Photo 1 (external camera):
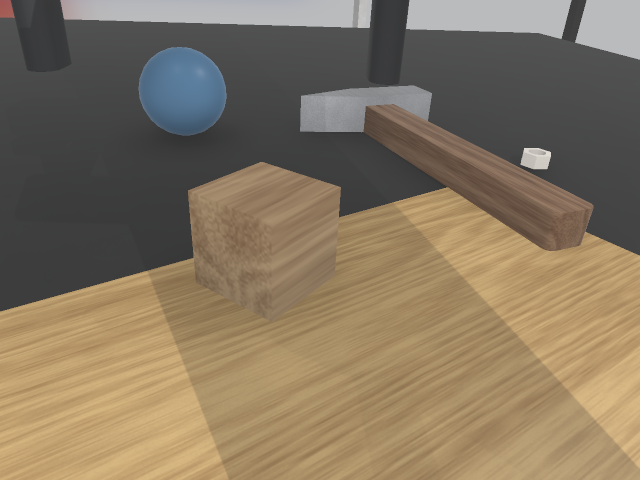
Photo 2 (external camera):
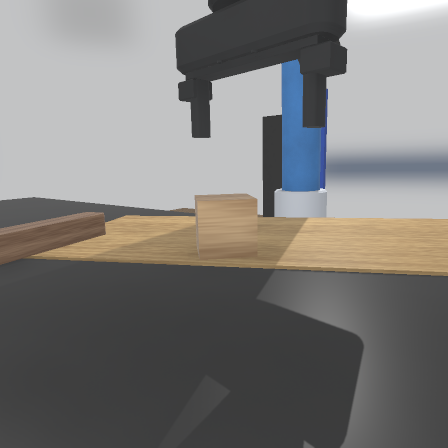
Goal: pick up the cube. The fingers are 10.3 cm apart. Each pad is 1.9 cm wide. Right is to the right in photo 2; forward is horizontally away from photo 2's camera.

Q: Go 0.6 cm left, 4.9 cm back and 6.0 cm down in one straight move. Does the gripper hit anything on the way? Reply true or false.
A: true
